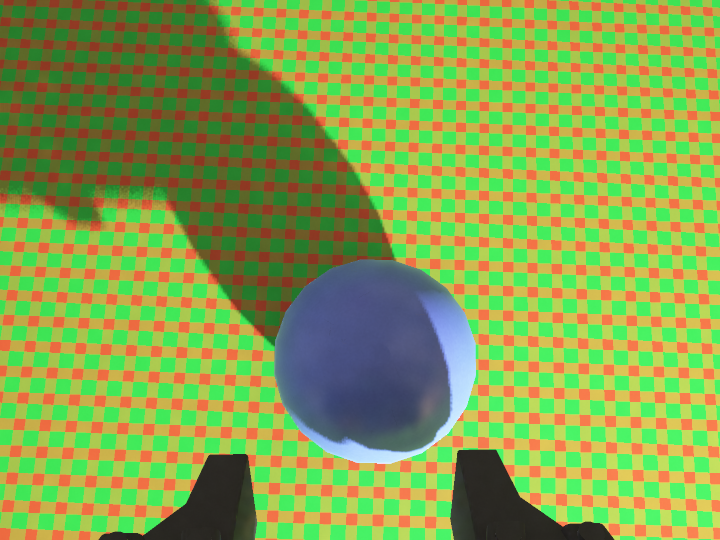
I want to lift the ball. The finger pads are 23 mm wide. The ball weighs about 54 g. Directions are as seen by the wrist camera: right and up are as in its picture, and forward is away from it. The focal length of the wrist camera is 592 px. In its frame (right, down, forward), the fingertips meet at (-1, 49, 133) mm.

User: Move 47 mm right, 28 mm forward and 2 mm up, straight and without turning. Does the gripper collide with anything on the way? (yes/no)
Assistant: yes

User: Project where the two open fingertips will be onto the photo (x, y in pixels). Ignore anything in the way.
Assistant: (444, 444) and (609, 441)

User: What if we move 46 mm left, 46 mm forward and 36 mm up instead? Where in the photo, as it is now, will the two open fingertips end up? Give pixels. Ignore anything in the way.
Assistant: (128, 313) and (278, 310)

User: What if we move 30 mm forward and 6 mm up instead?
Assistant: (272, 429) and (436, 426)
